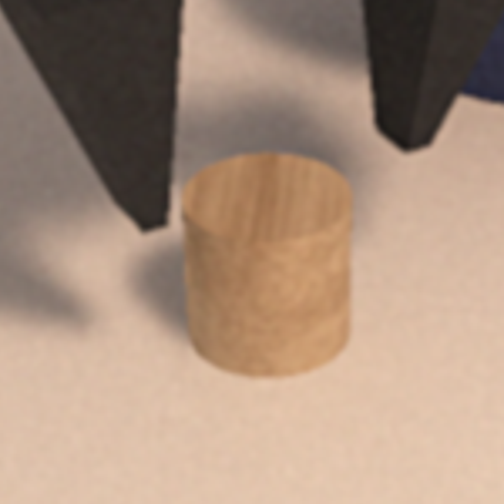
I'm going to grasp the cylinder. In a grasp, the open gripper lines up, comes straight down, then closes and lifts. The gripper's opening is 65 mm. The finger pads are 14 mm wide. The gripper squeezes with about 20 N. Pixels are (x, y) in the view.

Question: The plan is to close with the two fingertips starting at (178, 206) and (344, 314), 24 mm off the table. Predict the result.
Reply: It's held firmly, and lifts cleanly.
